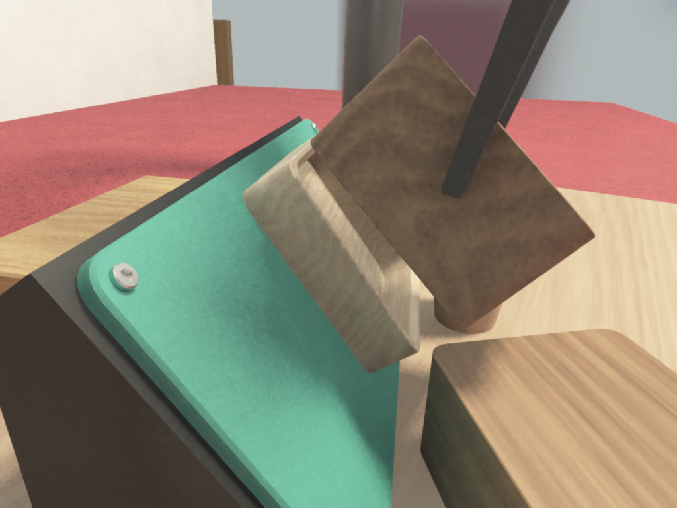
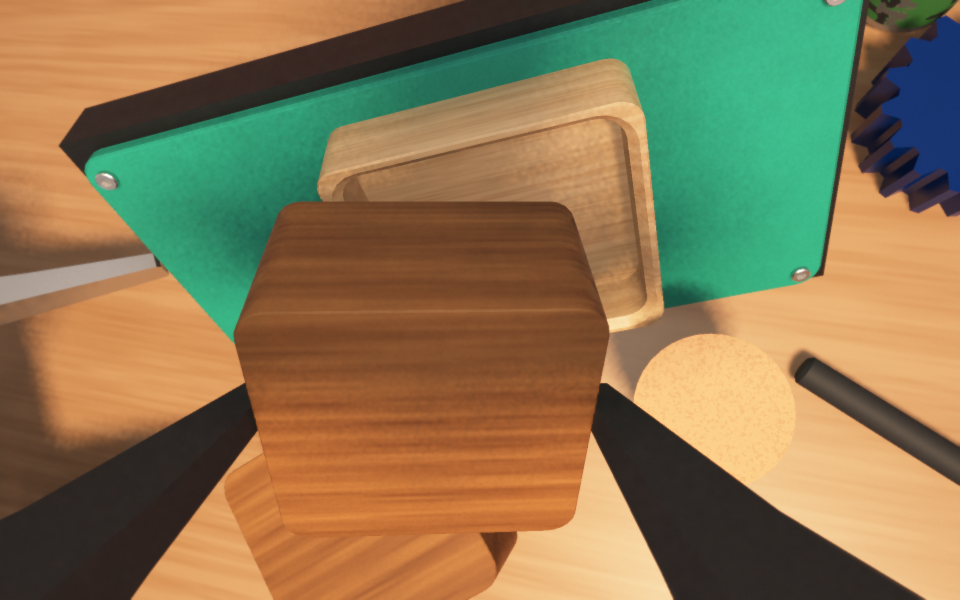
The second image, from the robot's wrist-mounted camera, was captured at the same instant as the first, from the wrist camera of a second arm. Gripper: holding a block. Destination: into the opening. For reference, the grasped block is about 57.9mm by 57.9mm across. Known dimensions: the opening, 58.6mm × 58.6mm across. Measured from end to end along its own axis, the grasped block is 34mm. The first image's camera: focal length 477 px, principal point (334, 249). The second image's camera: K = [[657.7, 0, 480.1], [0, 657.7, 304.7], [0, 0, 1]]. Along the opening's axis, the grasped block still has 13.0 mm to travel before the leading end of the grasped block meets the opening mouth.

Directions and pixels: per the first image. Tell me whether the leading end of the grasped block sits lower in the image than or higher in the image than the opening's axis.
Lower
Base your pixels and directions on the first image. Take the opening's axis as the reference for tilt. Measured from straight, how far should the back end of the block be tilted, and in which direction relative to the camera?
2°, toward the camera
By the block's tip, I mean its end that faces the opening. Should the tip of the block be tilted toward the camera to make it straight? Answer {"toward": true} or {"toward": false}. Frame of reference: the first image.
{"toward": false}
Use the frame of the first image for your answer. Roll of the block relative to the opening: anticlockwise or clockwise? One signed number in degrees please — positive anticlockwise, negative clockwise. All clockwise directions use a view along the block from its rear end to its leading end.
-17
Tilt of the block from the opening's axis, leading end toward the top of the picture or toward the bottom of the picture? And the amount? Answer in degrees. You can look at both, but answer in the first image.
Down, 10°
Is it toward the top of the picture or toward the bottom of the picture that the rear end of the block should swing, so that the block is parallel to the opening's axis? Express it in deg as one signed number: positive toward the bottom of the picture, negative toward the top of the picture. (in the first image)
+10
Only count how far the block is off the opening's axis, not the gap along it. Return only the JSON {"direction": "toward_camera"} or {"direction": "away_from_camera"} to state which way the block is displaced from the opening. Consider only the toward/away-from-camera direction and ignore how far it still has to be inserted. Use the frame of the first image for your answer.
{"direction": "toward_camera"}
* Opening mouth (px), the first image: (369, 225)
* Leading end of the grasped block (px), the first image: (402, 225)
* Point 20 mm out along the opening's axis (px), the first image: (423, 194)
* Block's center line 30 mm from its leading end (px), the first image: (488, 153)
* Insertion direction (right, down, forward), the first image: [-0.82, 0.46, 0.34]
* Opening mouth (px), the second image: (508, 259)
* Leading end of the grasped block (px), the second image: (429, 319)
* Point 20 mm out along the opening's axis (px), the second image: (512, 328)
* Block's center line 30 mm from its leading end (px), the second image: (428, 423)
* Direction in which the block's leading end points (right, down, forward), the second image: [-0.05, -0.61, 0.79]
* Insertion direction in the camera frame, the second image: [-0.01, -0.75, 0.67]
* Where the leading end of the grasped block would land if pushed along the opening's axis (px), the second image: (431, 276)
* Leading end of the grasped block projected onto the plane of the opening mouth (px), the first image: (364, 246)
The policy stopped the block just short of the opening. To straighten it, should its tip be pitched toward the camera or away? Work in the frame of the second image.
Its tip should be pitched toward the camera.
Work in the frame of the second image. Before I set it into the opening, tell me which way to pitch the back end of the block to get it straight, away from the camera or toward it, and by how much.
Away from the camera by 10°
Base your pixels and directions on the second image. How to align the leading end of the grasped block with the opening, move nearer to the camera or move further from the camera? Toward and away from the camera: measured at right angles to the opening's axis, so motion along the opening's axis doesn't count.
Nearer
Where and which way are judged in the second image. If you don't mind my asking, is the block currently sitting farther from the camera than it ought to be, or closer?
farther
